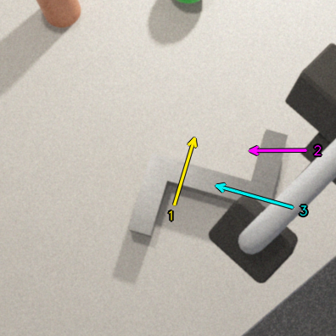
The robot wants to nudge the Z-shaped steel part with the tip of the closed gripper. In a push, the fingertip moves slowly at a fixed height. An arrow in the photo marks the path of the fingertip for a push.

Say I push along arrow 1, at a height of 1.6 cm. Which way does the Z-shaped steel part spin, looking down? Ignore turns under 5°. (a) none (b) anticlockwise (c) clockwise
c
